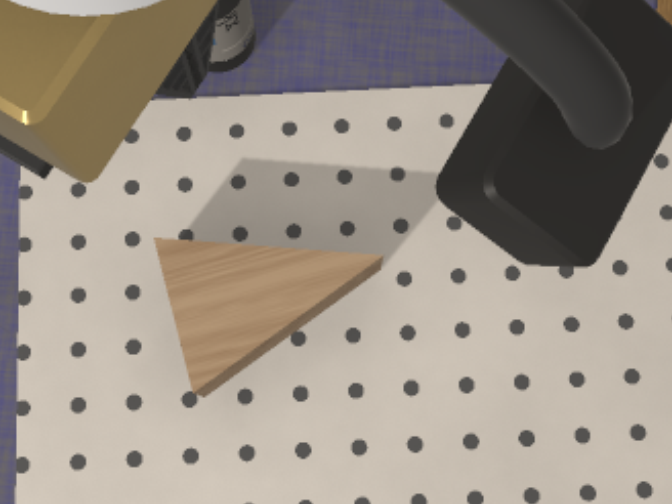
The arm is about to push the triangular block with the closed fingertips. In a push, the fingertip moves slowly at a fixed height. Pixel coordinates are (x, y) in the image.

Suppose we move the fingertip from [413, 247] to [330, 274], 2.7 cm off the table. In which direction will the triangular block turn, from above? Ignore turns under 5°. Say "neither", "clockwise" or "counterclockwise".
neither
